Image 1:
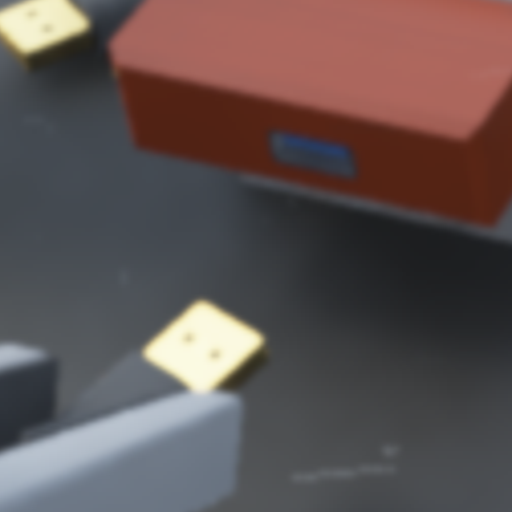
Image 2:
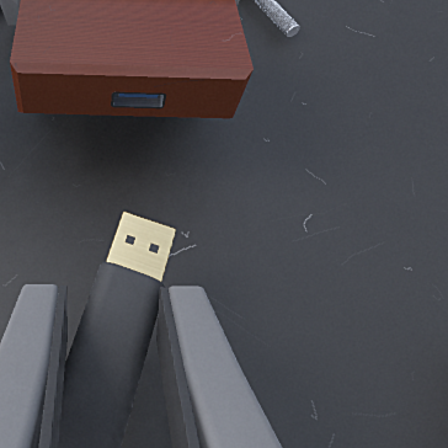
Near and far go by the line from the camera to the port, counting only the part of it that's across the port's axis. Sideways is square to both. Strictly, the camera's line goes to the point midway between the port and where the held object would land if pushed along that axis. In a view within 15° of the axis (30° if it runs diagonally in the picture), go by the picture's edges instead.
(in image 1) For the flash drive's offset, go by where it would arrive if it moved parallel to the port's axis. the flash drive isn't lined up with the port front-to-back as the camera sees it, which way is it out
back, away from the camera
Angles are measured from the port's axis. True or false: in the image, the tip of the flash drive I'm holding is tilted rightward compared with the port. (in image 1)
True
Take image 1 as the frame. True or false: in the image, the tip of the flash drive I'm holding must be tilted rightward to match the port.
False
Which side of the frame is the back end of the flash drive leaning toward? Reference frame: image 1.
Left
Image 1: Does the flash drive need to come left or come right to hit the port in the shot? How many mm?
Left, 5.6 mm
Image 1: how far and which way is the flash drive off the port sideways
5.6 mm right
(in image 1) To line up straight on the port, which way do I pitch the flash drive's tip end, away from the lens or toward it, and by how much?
Away from the lens, 17°
